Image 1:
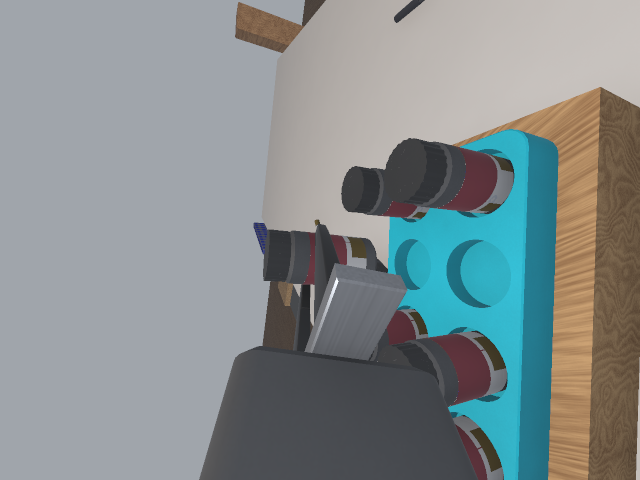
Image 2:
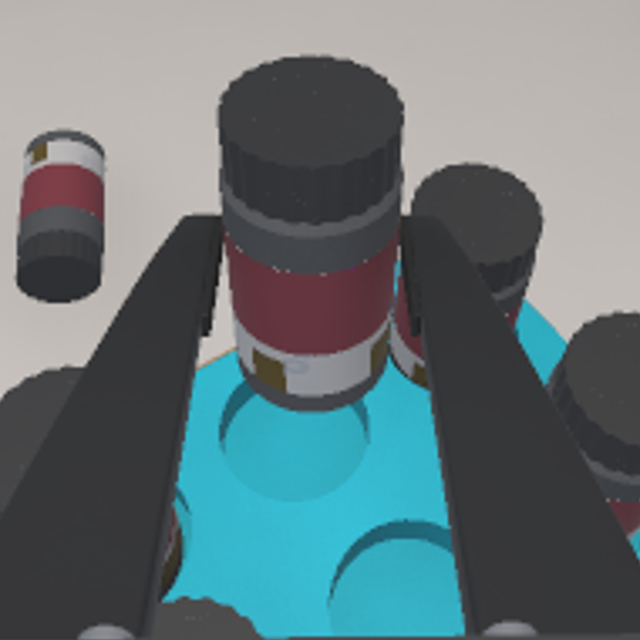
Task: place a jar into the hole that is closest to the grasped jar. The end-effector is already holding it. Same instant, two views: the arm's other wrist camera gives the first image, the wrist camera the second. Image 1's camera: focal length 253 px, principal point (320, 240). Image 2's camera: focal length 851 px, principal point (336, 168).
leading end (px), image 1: (366, 262)
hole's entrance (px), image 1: (411, 264)
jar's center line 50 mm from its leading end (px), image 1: (292, 256)
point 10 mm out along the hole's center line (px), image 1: (400, 264)
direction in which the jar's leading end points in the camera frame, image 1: [0.95, 0.09, 0.28]
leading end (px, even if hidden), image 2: (313, 353)
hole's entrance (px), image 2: (294, 426)
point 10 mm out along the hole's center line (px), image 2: (294, 408)
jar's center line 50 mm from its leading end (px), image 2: (311, 177)
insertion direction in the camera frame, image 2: [-0.02, 0.67, 0.74]
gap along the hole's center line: 43 mm
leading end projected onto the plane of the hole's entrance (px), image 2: (313, 441)
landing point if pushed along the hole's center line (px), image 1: (416, 262)
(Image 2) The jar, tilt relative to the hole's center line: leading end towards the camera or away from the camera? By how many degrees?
towards, 6.7°
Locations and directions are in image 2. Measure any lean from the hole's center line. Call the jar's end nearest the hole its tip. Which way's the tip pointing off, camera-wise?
Toward the camera.
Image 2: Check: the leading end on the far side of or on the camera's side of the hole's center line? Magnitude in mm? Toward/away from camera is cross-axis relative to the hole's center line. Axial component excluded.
camera's side, 4 mm
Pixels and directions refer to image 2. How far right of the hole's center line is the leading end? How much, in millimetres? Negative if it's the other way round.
5
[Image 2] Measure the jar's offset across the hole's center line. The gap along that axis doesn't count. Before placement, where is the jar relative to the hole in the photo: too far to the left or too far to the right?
It's too far to the right.
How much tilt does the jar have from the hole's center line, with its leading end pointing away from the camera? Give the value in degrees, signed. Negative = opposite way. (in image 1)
-5.5
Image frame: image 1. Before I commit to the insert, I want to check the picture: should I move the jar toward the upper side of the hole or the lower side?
Move it toward the lower side in the picture.
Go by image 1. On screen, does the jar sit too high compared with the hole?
Yes
